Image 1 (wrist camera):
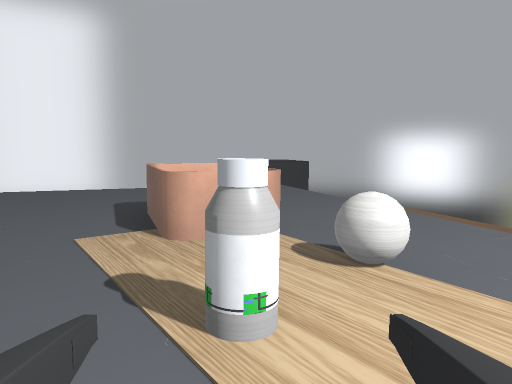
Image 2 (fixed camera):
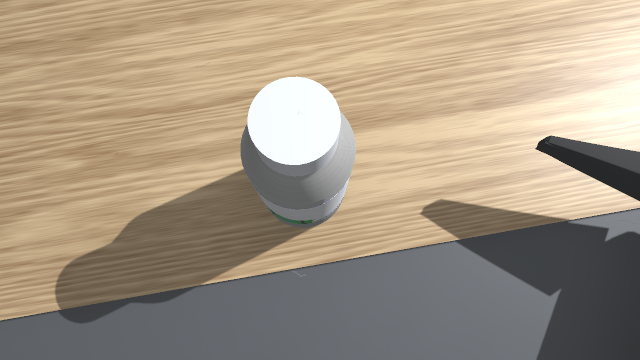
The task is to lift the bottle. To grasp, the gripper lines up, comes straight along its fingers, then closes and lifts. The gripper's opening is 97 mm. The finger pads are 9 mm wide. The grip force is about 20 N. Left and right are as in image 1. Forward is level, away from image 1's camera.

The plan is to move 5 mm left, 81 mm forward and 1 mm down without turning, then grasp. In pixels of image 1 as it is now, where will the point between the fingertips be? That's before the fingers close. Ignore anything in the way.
(240, 256)

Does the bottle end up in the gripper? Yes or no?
Yes
